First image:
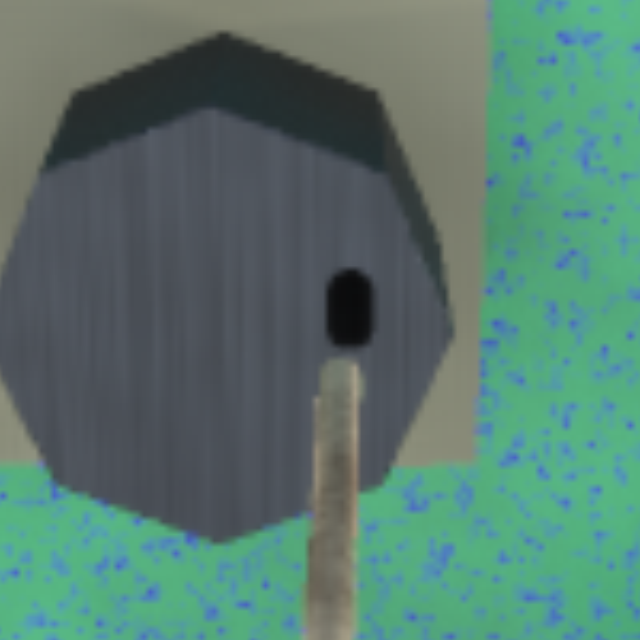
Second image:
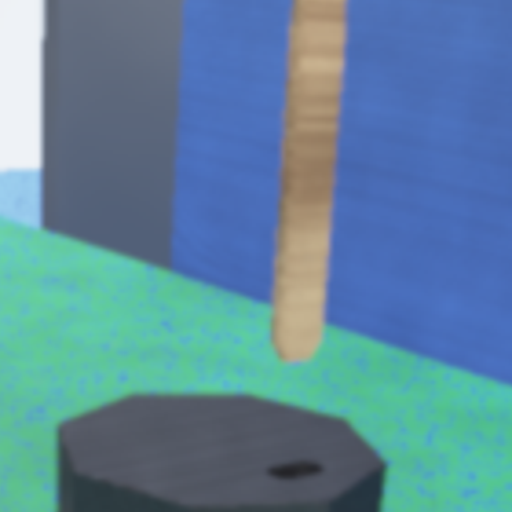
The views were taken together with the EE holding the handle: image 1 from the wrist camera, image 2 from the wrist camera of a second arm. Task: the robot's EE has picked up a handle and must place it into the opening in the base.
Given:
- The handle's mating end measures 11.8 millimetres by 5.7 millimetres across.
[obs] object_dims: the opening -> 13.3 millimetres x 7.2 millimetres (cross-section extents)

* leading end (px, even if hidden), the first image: [340, 384]
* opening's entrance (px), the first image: [350, 310]
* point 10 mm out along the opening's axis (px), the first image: [351, 335]
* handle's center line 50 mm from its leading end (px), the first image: [332, 558]
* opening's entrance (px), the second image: [295, 470]
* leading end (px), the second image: [294, 358]
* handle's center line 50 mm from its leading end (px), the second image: [312, 103]
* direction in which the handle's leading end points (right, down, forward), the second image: [-0.08, 0.92, 0.37]
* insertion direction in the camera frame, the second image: [-0.10, 0.91, 0.39]
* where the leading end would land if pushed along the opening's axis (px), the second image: [285, 468]
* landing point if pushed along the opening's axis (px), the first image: [338, 319]
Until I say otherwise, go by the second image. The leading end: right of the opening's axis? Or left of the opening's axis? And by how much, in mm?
left, 2.3 mm
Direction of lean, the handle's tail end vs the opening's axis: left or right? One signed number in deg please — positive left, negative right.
1
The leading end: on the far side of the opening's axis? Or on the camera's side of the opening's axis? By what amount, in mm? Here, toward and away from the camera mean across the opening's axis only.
far side, 0.4 mm
